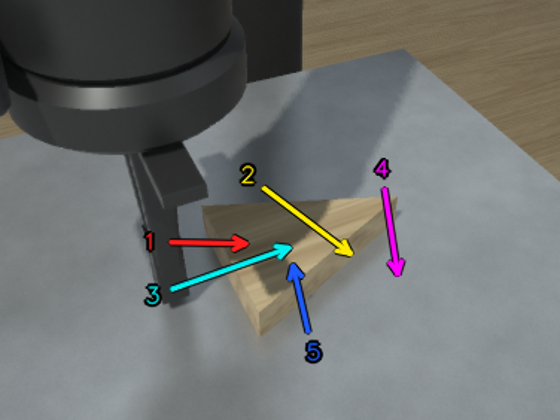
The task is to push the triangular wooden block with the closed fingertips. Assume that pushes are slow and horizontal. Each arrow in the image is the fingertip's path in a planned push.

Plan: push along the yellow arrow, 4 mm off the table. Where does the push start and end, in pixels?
From [263, 188] to [349, 253]

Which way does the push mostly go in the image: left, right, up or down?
right

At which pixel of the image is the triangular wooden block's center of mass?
[288, 247]

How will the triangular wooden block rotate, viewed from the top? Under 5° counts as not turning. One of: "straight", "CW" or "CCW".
CW
